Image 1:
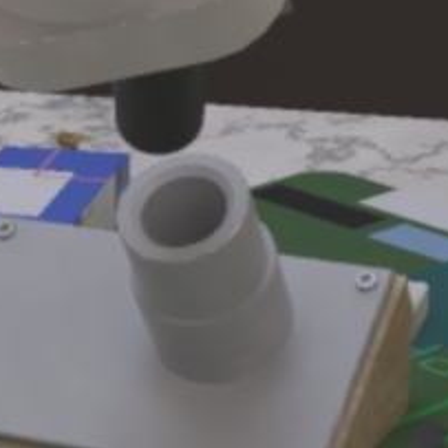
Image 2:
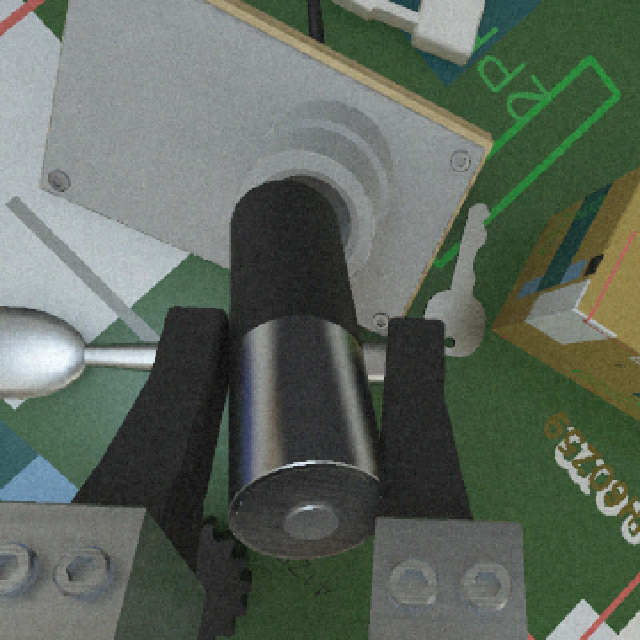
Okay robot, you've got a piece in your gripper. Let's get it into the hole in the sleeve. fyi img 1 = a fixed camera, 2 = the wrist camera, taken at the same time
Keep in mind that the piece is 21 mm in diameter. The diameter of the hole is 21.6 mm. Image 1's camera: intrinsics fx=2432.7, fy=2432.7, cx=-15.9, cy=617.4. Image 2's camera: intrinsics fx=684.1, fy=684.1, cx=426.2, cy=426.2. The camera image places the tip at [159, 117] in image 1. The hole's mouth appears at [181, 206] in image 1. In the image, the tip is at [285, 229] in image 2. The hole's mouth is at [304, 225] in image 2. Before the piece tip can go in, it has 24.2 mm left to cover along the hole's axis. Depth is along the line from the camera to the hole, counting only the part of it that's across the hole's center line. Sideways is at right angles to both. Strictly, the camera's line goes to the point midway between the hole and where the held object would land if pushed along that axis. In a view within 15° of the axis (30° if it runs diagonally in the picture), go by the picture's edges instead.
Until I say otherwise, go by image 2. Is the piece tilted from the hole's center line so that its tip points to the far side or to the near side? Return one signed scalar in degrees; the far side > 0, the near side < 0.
-5
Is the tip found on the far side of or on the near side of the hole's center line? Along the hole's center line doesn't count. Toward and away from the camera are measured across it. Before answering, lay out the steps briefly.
Image 2: tip at [285, 229], hole at [304, 225]
Image 1: tip at [159, 117], hole at [181, 206]
Let g be the gap along the axis, d the offset away from image 2's camera, and s the offset to the right in image 2
s ≈ -3.0 mm
In image 2 it looks 2.4 mm out along the axis: 0.36 g + 0.93 d + 0.02 s = 2.4
In image 1 it looks 21.3 mm out along the axis: 0.66 g - 0.59 d - 0.48 s = 21.3
Solving: g = 24.1 mm, d = -6.7 mm
Answer: near side
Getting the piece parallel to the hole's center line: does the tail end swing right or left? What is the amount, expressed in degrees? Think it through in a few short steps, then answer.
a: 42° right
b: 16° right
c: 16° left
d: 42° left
Tip at [285, 229]
50 mm back along its center line: [301, 407]
If it were straight, that would be at [222, 352]
The difference has a component of 97.4 px right
At about 7.18 px/mm, that's 97.4 / 7.18 = 13.6 mm
Its tail end leans asin(13.6 / 50) = 16° that way, so its tip points left
Answer: c
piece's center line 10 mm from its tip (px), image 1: [159, 94]
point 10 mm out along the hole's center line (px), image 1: [172, 179]
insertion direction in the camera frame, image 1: [0.28, 0.48, 0.83]
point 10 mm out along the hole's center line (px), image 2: [297, 240]
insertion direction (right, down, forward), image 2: [0.01, -0.57, 0.82]
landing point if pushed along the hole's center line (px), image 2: [304, 193]
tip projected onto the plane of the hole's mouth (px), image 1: [181, 182]
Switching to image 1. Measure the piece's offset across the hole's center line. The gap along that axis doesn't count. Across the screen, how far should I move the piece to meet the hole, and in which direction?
1.9 mm to the left
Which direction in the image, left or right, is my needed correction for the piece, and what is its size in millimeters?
Left, 1.9 mm
